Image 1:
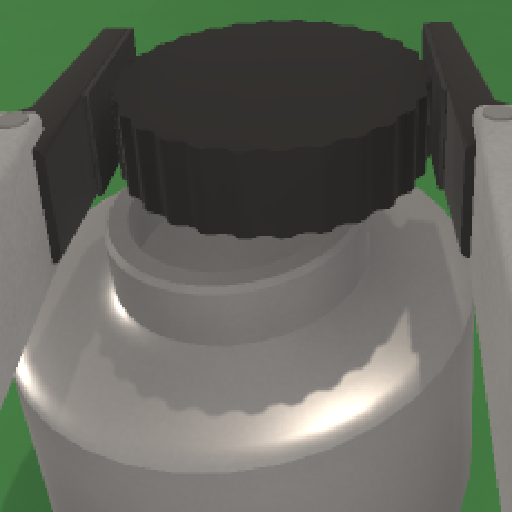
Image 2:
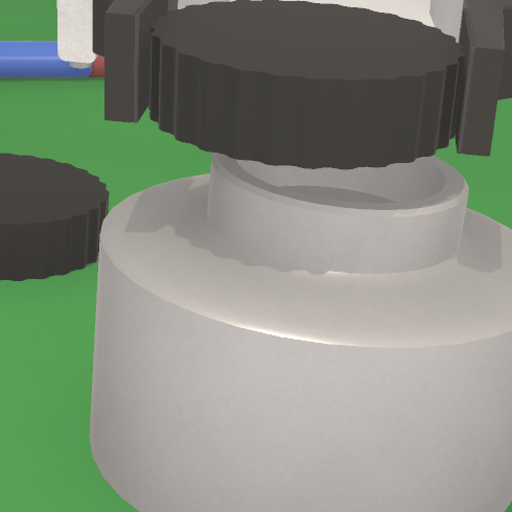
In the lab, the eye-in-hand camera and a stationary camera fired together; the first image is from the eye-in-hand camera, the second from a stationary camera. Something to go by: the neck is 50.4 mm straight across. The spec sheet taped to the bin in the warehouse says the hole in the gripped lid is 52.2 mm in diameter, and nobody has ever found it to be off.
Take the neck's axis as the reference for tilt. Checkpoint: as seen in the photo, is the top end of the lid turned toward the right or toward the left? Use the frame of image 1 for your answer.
right

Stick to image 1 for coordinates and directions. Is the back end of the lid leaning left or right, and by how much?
Right, 2.6°

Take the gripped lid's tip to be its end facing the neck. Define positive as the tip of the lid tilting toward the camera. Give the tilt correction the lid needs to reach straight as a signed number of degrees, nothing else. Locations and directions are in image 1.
-1.5

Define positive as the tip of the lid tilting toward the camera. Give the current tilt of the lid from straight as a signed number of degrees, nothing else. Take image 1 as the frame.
1.5

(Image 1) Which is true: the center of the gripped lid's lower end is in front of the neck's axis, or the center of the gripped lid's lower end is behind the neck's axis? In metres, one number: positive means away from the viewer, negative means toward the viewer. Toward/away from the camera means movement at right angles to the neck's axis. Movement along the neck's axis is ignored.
0.0015

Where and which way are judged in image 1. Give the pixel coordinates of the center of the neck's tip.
x=236, y=200

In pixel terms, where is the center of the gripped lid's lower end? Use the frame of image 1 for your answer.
x=277, y=148

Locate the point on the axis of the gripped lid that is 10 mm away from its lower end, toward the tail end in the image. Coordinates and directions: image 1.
x=274, y=101

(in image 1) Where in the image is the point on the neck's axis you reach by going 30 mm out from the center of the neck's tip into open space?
x=218, y=59

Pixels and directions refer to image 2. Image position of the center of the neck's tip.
x=341, y=166

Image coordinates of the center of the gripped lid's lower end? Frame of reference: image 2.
x=302, y=117

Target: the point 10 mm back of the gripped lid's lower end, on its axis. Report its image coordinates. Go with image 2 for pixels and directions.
x=306, y=65

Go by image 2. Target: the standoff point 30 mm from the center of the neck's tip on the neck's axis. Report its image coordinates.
x=361, y=11

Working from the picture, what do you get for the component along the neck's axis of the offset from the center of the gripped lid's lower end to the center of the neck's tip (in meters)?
0.0094 m

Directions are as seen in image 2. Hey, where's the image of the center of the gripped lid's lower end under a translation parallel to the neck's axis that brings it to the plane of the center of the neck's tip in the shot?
x=297, y=164

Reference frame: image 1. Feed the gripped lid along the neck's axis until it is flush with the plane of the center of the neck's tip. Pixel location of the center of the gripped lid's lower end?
x=281, y=189

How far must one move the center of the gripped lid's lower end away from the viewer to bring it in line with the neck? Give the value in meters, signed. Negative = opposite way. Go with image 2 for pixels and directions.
0.0026

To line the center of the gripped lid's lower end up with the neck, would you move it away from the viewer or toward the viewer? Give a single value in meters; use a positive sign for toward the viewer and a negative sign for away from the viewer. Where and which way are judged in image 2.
-0.0026
